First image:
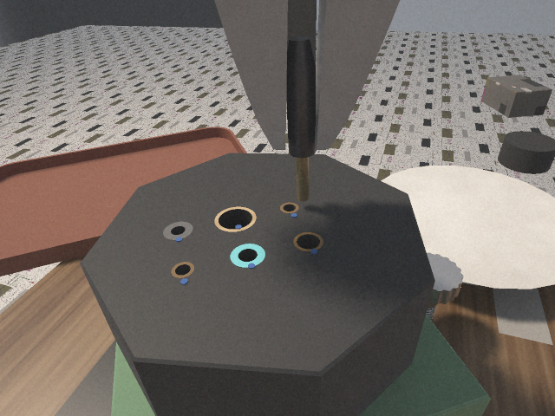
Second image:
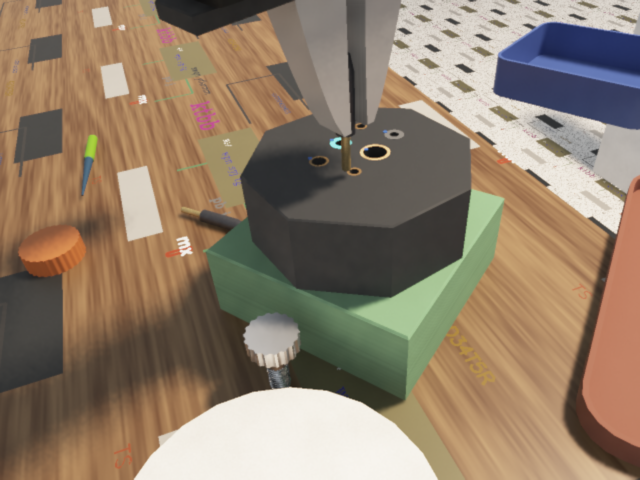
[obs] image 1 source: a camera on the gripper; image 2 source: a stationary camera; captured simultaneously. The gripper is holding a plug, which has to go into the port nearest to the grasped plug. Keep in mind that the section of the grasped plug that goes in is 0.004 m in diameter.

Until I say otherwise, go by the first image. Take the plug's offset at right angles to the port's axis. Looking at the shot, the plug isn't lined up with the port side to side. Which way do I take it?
Left
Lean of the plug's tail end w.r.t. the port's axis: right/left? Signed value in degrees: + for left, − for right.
1
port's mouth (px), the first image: (289, 207)
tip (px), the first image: (303, 199)
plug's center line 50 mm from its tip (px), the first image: (299, 42)
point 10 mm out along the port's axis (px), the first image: (288, 183)
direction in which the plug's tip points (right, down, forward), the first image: [0.06, 0.82, 0.58]
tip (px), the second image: (346, 170)
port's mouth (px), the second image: (354, 171)
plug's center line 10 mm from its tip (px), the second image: (345, 149)
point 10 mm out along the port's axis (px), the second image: (353, 151)
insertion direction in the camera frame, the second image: [0.07, 0.77, 0.63]
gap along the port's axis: 3.1 mm
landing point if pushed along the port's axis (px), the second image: (346, 176)
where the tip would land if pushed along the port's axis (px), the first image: (303, 206)
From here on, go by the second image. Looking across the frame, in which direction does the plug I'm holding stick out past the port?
To the left.
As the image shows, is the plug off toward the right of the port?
No
